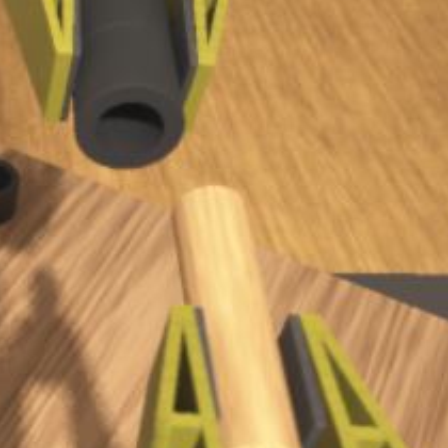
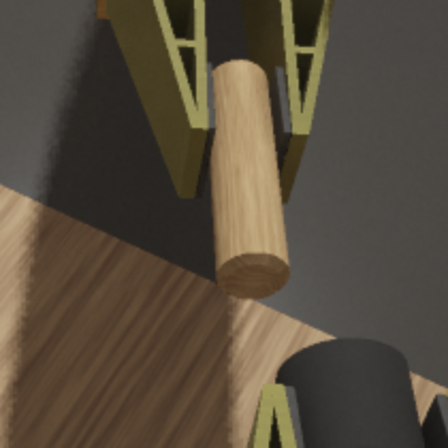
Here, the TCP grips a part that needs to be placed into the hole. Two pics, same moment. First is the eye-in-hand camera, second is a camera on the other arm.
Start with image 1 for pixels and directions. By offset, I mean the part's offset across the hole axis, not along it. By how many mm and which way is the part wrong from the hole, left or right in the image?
10.0 mm right
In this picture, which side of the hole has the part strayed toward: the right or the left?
It has strayed toward the right.
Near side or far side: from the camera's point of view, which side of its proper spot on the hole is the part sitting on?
Far side
